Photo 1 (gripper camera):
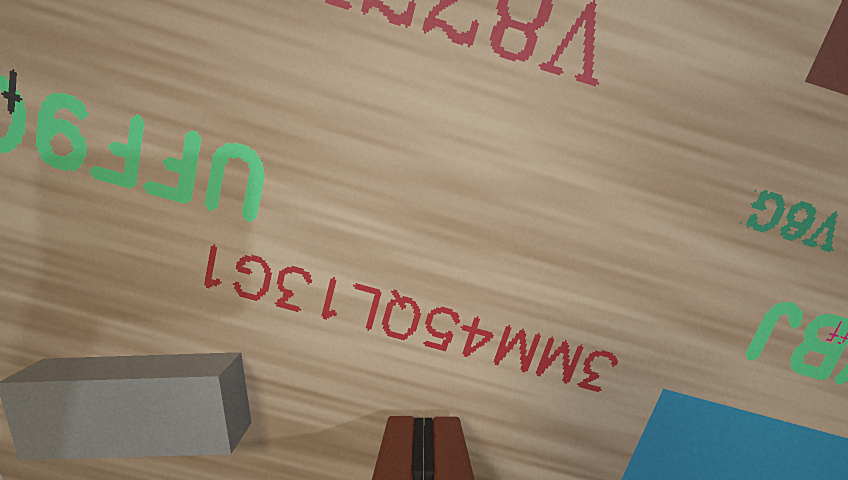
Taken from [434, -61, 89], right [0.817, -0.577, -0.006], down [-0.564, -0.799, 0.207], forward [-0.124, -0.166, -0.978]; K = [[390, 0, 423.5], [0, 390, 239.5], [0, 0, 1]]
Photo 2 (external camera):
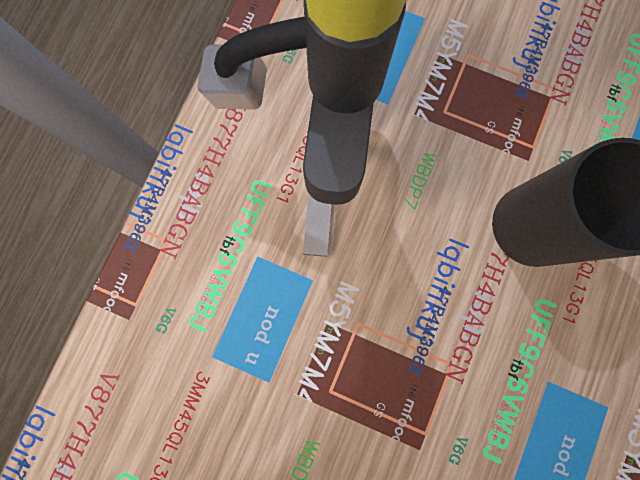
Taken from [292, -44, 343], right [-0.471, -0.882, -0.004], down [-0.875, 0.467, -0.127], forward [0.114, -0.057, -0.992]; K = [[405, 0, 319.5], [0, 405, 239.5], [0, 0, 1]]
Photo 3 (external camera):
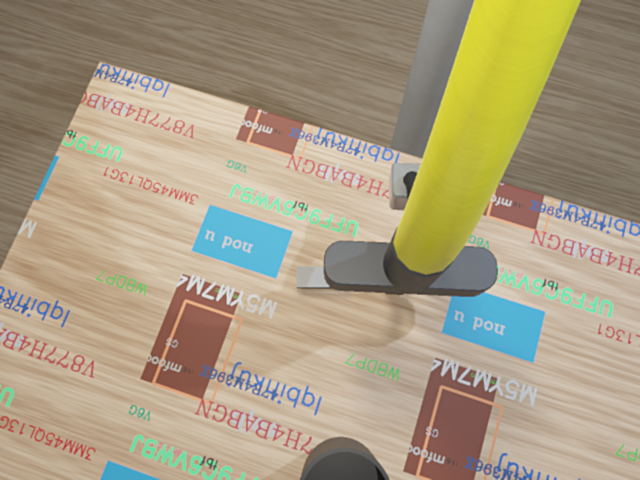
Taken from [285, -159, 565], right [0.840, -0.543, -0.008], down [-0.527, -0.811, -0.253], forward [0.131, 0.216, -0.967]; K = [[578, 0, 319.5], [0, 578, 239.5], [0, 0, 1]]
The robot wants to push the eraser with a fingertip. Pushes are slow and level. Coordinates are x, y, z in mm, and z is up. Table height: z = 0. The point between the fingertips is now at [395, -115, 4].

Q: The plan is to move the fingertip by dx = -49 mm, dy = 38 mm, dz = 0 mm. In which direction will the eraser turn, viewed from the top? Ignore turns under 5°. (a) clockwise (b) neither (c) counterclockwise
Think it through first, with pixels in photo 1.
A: The push goes from [423, 433] to [175, 422].
In photo 1, it goes mostly left.
The center of mass is at [133, 404]. Projected to the push's height, it's at [137, 401].
The push's line passes below the center of mass.
Pushing left, below the center of mass, turns it clockwise.
Answer: a

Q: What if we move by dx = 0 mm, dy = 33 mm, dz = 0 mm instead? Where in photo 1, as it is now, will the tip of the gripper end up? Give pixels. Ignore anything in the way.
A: [344, 334]

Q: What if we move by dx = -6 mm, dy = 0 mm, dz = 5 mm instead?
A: [402, 462]

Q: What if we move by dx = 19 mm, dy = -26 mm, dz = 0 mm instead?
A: [543, 469]
